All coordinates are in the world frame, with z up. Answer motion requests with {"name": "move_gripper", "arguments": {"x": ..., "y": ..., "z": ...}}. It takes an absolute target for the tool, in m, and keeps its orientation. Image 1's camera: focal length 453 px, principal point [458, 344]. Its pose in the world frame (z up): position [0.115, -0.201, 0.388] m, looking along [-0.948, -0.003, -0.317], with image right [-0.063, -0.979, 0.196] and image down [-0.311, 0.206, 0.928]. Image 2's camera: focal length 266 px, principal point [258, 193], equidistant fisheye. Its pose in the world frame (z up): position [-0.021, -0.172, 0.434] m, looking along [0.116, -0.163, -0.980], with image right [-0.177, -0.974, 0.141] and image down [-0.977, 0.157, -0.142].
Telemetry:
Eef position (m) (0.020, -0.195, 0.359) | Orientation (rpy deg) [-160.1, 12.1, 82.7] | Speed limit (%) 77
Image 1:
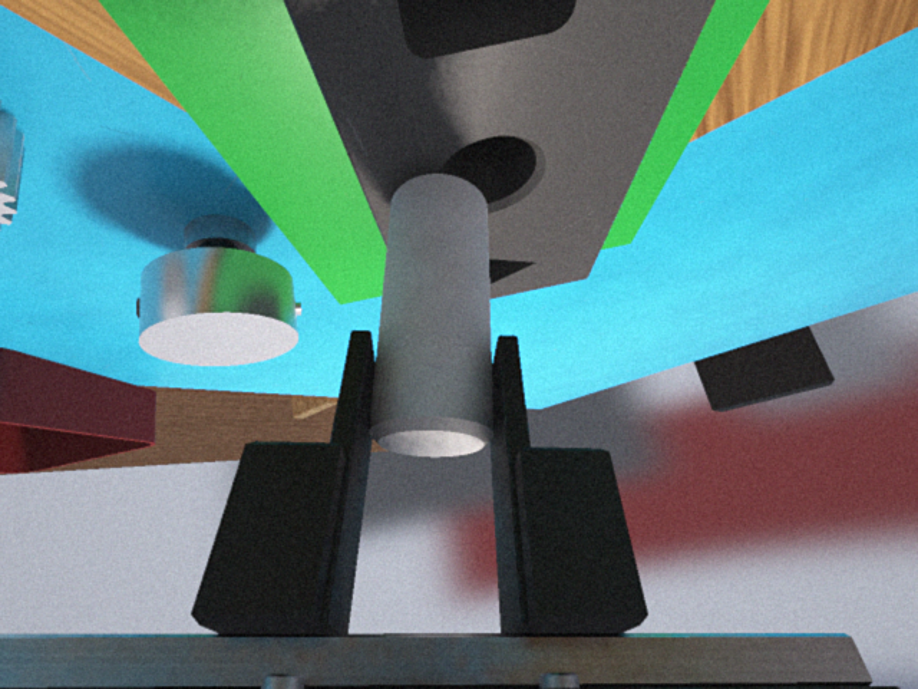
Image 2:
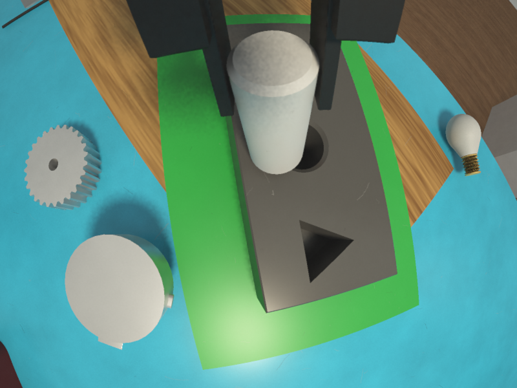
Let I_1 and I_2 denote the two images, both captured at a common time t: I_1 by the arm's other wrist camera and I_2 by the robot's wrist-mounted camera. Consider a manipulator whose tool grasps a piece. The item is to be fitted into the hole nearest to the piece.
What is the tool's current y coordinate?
-0.195 m
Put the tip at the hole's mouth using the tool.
{"name": "move_gripper", "arguments": {"x": 0.023, "y": -0.209, "z": 0.356}}
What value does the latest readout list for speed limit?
77%
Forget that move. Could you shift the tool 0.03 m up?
{"name": "move_gripper", "arguments": {"x": 0.020, "y": -0.195, "z": 0.389}}
